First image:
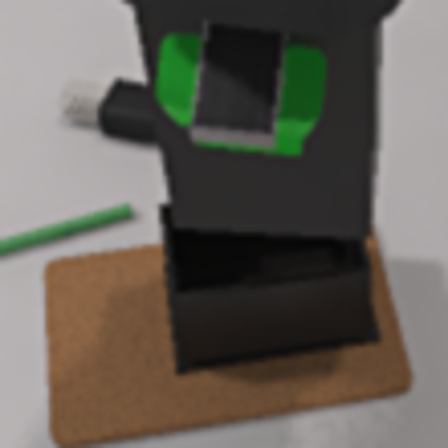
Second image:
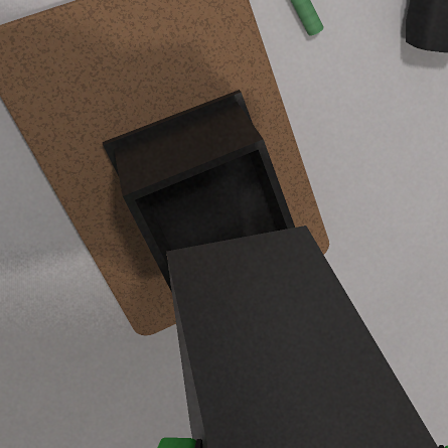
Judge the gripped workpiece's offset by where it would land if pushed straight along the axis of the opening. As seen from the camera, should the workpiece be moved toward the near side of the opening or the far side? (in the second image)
near
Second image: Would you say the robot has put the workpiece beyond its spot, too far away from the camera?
Yes
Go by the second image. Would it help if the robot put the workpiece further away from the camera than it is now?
No
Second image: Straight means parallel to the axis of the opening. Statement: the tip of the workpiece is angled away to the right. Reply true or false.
true
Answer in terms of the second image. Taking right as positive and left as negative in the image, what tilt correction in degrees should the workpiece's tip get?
-2°
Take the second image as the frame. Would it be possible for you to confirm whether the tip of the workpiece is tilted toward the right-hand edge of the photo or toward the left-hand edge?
It is tilted toward the right-hand edge.
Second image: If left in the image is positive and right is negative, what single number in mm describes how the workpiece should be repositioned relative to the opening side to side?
-4 mm
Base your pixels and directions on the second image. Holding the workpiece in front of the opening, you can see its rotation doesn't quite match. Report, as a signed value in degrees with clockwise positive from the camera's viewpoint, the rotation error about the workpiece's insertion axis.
+15 degrees
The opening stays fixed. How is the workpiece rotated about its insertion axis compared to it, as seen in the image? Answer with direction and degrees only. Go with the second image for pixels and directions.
clockwise 15 degrees
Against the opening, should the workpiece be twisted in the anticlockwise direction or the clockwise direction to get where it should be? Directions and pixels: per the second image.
anticlockwise
